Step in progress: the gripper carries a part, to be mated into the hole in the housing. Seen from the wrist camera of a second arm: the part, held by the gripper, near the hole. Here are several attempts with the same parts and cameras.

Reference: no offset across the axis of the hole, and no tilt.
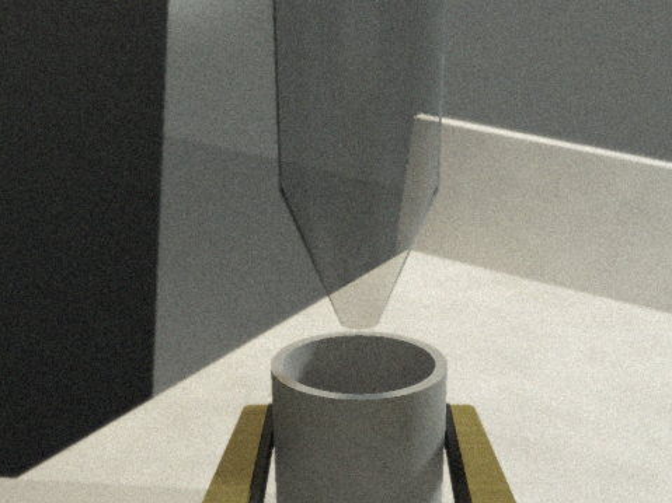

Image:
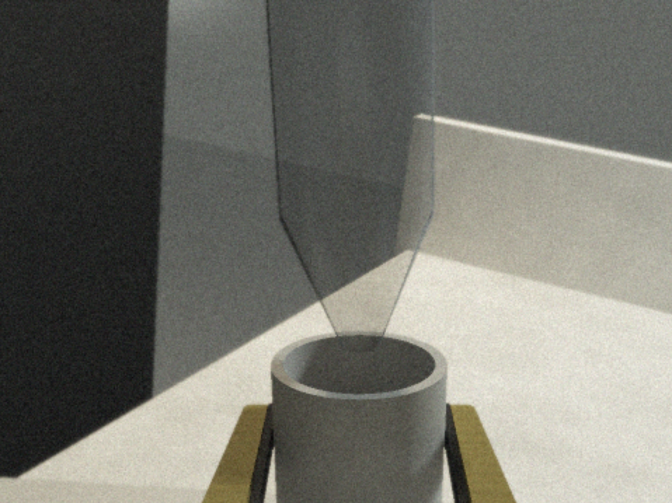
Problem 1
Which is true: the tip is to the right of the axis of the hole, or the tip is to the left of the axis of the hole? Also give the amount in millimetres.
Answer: 0.3 mm right

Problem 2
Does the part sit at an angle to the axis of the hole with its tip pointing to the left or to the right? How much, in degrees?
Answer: 2° right

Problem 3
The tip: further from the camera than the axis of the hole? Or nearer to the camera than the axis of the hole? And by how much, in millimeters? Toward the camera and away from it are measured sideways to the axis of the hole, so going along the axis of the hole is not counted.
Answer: 2.2 mm further

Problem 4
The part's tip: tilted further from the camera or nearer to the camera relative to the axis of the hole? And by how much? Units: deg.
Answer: 3° nearer

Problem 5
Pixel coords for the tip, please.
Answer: [360, 346]

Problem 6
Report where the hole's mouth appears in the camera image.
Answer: [359, 362]

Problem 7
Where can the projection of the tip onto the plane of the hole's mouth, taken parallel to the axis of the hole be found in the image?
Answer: [360, 357]

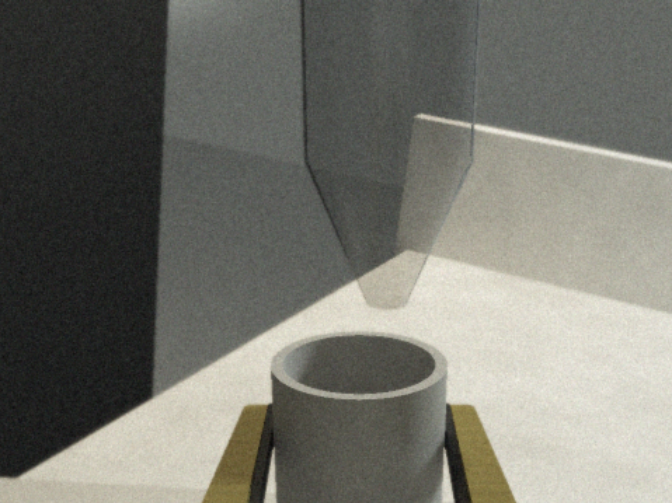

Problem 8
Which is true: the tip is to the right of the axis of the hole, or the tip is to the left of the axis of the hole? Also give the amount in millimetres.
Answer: 4.1 mm right

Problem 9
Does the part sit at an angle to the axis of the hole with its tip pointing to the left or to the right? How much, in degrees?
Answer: 0°

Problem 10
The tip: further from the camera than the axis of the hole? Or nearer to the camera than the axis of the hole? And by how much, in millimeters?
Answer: 5.8 mm nearer

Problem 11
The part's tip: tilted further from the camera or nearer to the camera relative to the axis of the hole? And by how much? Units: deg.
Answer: 0°

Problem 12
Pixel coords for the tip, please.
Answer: [386, 303]

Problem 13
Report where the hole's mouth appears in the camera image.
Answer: [359, 362]

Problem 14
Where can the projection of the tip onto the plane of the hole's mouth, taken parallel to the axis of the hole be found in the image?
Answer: [385, 377]

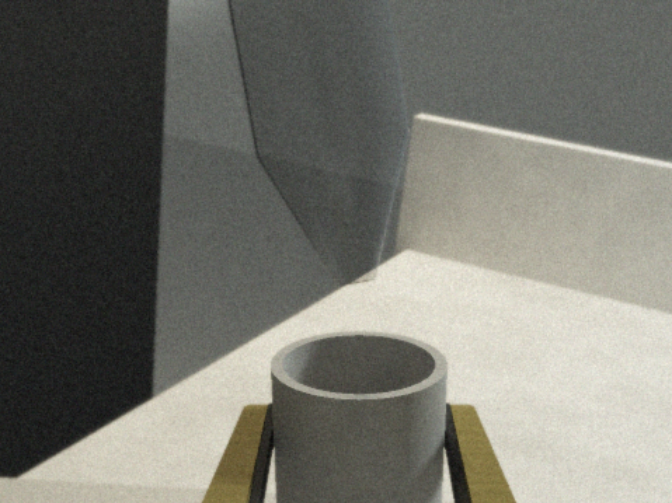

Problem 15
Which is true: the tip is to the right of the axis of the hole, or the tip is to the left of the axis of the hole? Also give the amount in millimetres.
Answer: 0.4 mm left

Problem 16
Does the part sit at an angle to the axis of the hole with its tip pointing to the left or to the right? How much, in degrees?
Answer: 10° right

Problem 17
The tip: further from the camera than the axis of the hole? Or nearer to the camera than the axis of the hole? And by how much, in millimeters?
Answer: 2.3 mm further

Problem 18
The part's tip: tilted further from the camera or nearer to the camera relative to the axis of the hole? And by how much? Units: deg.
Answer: 16° nearer

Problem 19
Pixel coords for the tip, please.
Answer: [356, 282]

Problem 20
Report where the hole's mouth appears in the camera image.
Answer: [359, 362]

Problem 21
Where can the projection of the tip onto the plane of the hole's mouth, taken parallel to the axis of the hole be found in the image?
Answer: [356, 357]

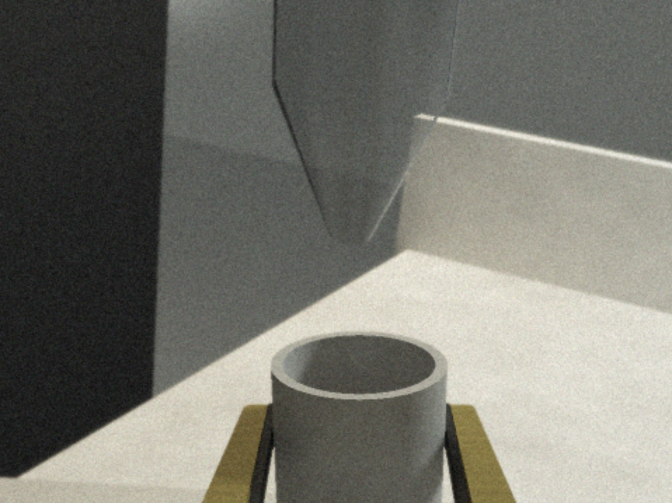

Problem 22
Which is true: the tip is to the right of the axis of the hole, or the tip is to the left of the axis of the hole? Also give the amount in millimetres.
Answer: 1.3 mm left

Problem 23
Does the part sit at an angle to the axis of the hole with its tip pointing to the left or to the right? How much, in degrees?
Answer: 4° left

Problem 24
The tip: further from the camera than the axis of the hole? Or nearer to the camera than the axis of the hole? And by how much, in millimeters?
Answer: 5.9 mm nearer

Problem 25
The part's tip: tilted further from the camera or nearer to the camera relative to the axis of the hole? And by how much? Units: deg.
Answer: 8° further

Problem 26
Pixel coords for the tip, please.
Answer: [350, 236]

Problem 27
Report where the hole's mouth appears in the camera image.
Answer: [359, 362]

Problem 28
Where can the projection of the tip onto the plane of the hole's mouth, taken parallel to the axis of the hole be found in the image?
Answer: [350, 377]
